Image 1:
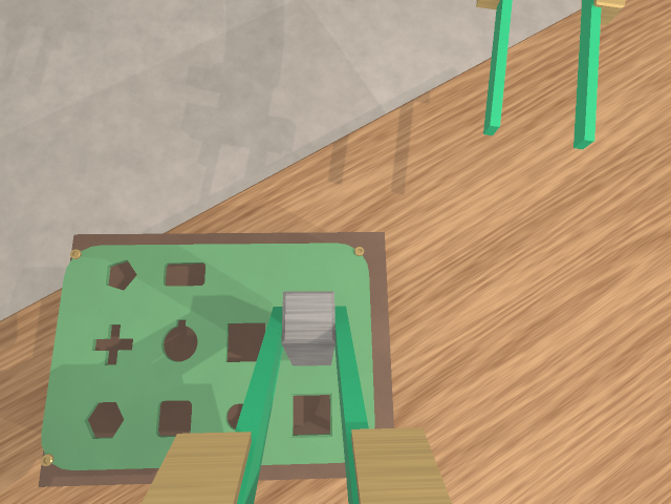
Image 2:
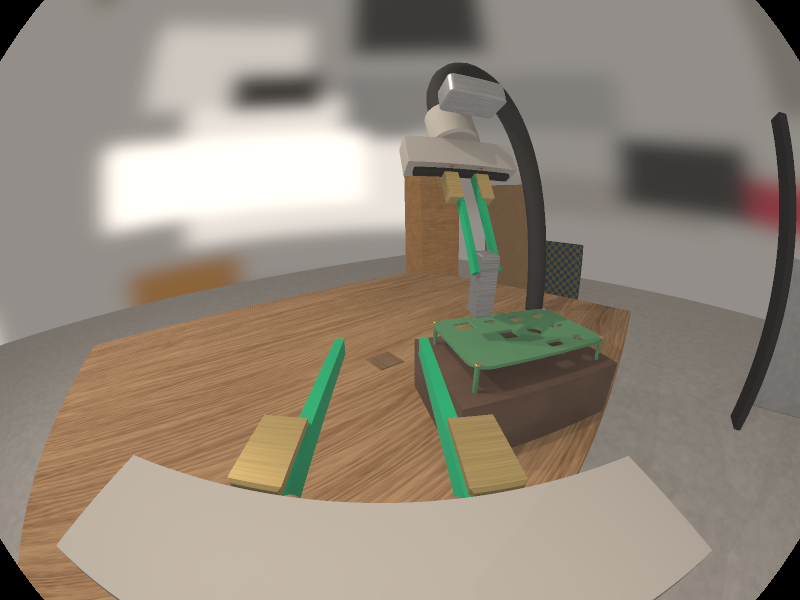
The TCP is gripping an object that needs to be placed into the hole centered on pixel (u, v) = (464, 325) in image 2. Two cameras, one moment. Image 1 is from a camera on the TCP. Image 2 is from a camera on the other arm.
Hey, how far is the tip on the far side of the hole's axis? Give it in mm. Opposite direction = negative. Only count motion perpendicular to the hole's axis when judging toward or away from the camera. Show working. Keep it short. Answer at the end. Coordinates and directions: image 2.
Tip at (479, 313), hole at (464, 325)
Gap along the axis ≈ 26.4 mm
Pushed straight in, it lands at (477, 337)
Its miss has a component of 11.0 px closer to the camera
Scale that way ≈ 0.34 px/mm
Offset = 11.0 / 0.34 = 32.4 mm
Answer: -32.4

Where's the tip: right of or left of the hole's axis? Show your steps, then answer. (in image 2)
Tip at (479, 313), hole at (464, 325)
Gap along the axis ≈ 26.4 mm
Pushed straight in, it lands at (477, 337)
Its miss has a component of 14.0 px right
Scale that way ≈ 0.89 px/mm
Offset = 14.0 / 0.89 = 15.7 mm
Answer: Right

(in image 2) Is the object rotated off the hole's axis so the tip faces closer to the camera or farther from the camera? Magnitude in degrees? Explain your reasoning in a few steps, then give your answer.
If it were straight, the object would be seen about 72° from end-on
It's seen about 64° from end-on
Its rear end leans 72 - 64 = 8° closer to the camera, so its tip points farther from the camera
Answer: Farther, 8 degrees

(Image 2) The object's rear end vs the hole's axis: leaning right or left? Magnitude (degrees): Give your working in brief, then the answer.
Tip at (479, 313)
50 mm back along its center line: (485, 267)
If it were straight, that would be at (481, 265)
The difference has a component of 3.4 px right
At about 1.01 px/mm, that's 3.4 / 1.01 = 3.4 mm
Its rear end leans asin(3.4 / 50) = 4° that way, so its tip points left
Answer: Right, 4 degrees
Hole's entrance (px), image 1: (311, 415)
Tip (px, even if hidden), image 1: (311, 346)
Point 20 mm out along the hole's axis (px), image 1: (310, 421)
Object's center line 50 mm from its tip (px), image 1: (309, 324)
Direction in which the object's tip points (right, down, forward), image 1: [-0.04, 0.39, 0.92]
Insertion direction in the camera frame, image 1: [-0.03, 0.24, 0.97]
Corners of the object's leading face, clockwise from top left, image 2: (468, 310), (482, 309), (489, 316), (475, 318)
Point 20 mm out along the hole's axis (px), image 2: (465, 309)
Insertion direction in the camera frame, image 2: [0.02, 0.96, 0.28]
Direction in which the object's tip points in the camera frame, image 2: [-0.01, 0.91, 0.42]
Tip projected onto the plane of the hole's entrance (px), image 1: (313, 347)
